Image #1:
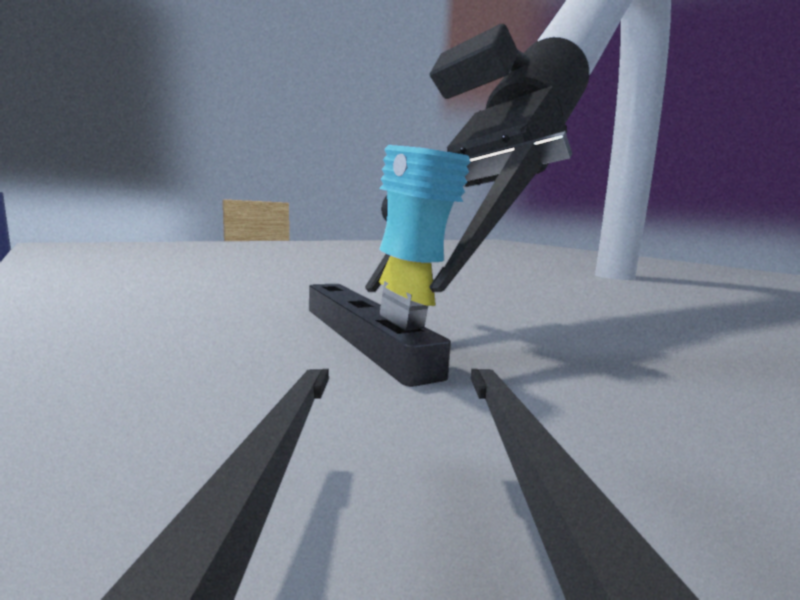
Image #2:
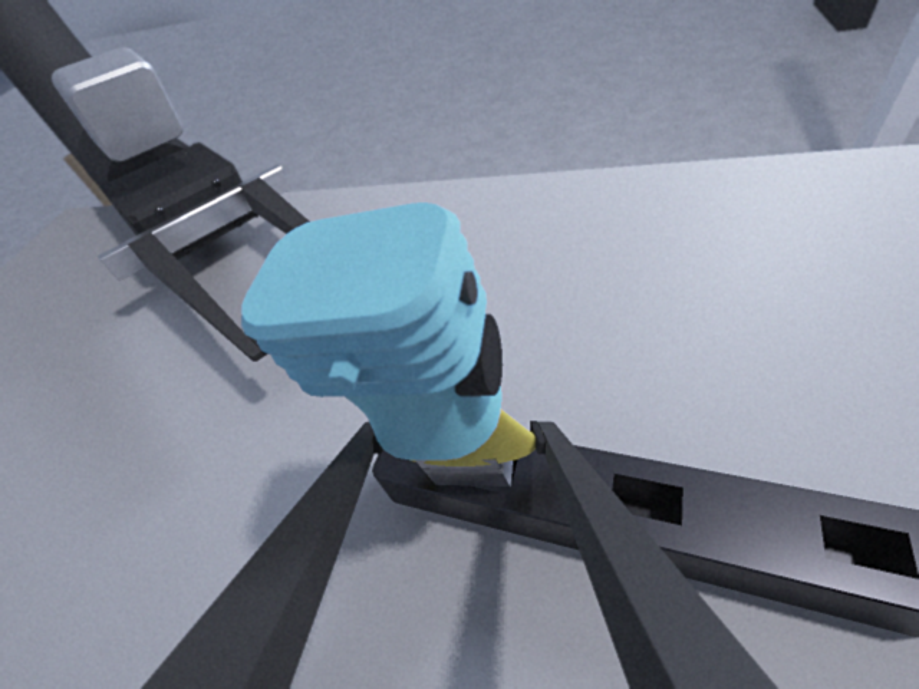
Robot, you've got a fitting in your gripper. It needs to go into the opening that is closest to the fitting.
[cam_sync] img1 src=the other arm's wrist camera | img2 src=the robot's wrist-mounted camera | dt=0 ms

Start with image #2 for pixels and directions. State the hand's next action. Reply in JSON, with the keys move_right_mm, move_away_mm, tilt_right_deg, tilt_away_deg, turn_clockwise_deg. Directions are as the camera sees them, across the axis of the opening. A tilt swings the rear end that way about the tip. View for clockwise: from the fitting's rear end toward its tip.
{"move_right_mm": 0.0, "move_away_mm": 3.1, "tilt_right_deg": 7, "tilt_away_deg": -2, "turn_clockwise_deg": 9}

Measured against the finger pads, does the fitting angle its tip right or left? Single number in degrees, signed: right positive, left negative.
17

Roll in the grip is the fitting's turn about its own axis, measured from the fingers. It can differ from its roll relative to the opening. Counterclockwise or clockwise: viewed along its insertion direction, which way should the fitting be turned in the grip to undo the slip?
It should be turned counterclockwise in the grip.

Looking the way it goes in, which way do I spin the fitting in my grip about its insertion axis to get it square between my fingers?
Counterclockwise
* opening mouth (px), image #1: (398, 325)
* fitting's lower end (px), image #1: (401, 321)
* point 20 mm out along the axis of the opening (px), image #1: (400, 291)
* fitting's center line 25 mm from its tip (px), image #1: (407, 279)
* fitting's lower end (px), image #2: (475, 467)
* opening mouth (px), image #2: (473, 461)
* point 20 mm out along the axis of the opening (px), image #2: (464, 433)
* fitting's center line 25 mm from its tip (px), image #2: (453, 431)
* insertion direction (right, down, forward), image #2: [0.17, 0.63, 0.76]
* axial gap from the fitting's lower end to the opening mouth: 1.7 mm
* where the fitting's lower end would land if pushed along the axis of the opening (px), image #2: (476, 469)
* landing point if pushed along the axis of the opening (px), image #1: (401, 324)

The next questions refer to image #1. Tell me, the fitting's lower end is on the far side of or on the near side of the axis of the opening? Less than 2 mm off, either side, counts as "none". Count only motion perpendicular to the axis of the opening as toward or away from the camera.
far side

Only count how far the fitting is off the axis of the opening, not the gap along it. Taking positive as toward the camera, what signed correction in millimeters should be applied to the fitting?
+2.8 mm
